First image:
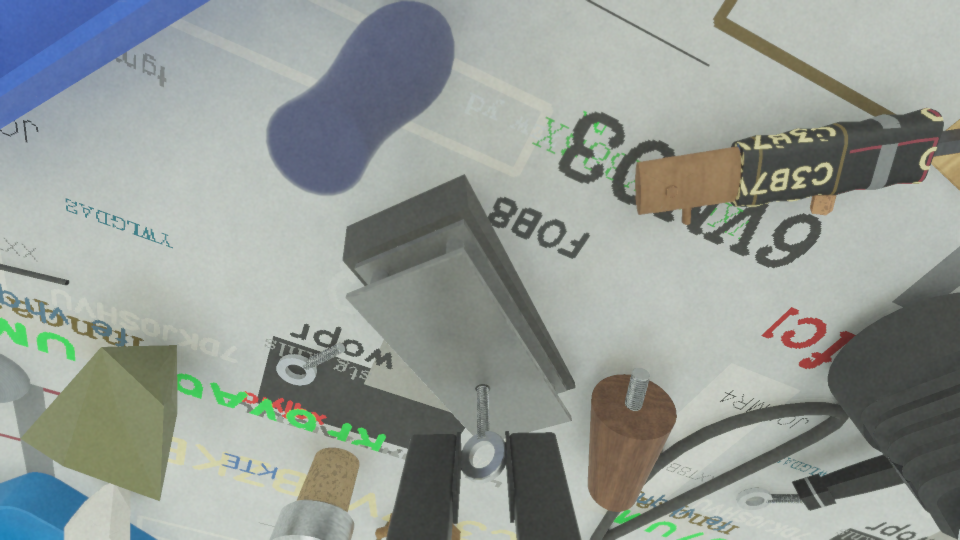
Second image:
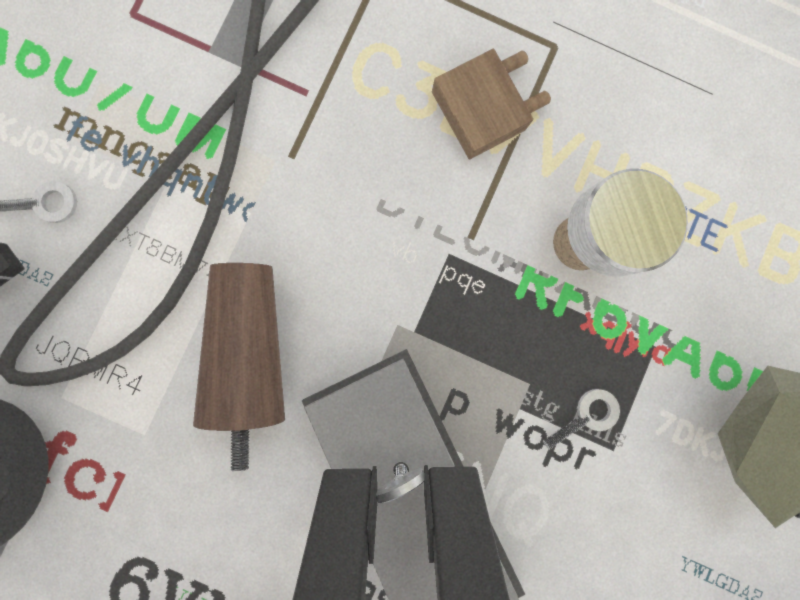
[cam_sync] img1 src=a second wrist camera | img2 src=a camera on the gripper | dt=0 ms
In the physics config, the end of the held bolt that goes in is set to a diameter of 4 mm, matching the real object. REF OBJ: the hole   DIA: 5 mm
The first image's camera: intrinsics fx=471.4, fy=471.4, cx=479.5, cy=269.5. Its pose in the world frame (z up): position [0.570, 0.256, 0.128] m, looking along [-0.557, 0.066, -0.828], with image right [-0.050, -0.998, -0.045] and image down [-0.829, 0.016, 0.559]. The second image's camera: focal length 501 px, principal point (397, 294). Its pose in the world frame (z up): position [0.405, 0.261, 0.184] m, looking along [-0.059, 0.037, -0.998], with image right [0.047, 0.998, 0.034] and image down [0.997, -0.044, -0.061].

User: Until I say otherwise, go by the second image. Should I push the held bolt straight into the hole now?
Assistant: Yes. It's lined up and straight, so guide it straight in.
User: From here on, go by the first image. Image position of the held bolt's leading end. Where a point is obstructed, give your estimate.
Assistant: (482, 389)
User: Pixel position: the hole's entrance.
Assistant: (482, 388)
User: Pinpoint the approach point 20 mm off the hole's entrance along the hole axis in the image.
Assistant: (483, 445)
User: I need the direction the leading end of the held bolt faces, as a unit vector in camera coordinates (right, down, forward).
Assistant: [0.00, -0.64, 0.77]
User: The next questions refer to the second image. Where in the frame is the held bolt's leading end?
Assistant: (401, 470)
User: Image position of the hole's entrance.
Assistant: (401, 470)
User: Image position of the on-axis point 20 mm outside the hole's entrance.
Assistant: (400, 483)
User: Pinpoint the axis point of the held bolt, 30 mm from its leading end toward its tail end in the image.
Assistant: (400, 491)
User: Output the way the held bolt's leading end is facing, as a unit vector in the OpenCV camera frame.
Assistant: [0.02, 0.17, 0.99]
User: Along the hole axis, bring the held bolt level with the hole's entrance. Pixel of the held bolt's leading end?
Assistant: (401, 470)
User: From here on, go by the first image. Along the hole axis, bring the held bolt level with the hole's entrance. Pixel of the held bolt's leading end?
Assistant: (482, 388)
